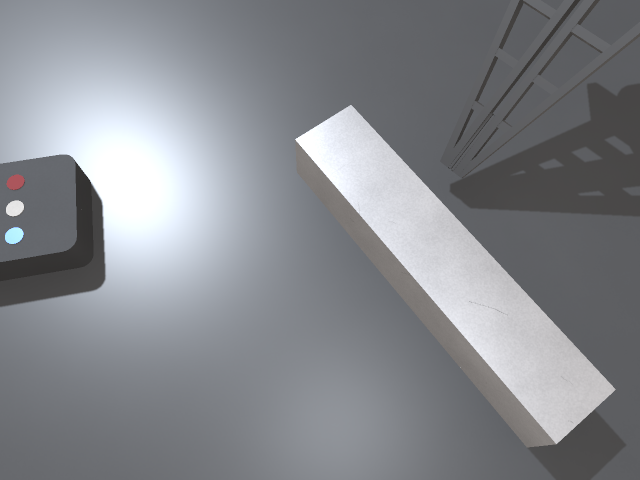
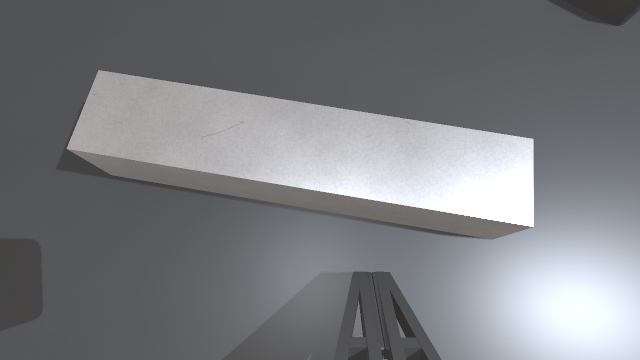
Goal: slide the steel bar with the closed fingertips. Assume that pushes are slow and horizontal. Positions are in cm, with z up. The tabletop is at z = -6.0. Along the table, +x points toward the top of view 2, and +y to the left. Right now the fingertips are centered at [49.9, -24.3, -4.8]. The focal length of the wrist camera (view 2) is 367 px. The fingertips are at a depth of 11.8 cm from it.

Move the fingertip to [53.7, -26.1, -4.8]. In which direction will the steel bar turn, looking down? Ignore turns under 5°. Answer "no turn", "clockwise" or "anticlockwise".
anticlockwise

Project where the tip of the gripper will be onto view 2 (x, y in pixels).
[416, 165]
